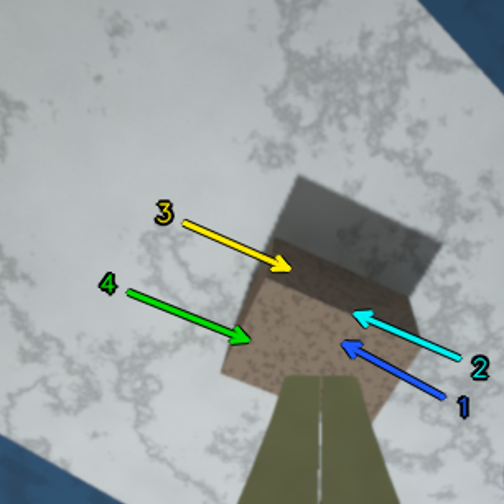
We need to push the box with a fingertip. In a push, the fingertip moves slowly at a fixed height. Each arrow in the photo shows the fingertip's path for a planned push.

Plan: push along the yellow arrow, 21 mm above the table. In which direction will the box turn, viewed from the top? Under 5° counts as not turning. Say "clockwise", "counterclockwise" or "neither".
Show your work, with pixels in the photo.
The push goes from (184, 223) to (287, 268).
In the photo, it goes mostly right.
The center of mass is at (320, 332).
The push's line passes above the center of mass.
Pushing right, above the center of mass, turns it clockwise.
Answer: clockwise
